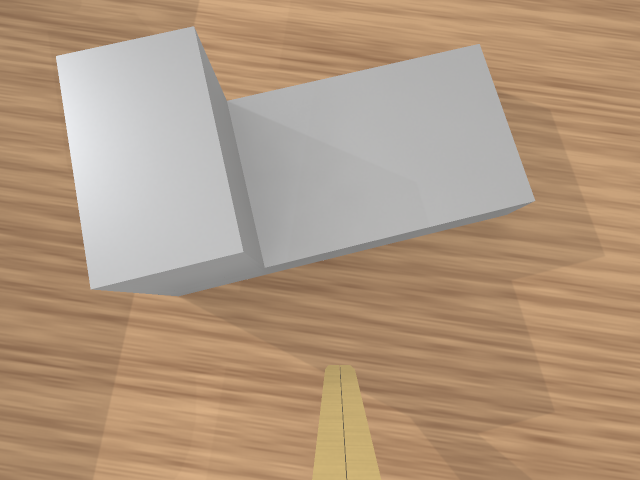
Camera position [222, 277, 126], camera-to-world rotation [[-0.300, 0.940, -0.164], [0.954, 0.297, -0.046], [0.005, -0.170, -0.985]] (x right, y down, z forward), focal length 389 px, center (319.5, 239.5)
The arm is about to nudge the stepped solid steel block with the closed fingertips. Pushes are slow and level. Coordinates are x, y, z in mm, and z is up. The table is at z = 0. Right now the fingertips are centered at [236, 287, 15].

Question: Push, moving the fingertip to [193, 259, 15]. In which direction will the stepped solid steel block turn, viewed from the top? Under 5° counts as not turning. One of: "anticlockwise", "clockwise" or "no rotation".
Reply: no rotation
